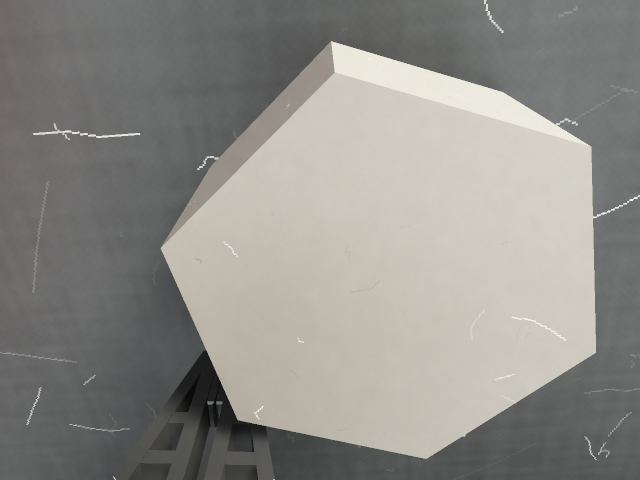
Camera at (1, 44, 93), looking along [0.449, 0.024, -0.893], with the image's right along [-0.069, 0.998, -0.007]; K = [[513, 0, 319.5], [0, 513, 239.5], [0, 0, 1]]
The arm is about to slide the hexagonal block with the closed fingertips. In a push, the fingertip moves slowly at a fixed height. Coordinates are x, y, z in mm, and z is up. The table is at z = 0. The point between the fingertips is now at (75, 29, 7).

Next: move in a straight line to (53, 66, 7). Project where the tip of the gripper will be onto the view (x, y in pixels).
(417, 289)

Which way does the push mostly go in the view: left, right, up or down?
right

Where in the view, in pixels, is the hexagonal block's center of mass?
(377, 246)

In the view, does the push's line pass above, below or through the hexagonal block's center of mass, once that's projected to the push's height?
Below it

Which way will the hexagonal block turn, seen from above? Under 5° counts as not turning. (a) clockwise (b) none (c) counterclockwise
c
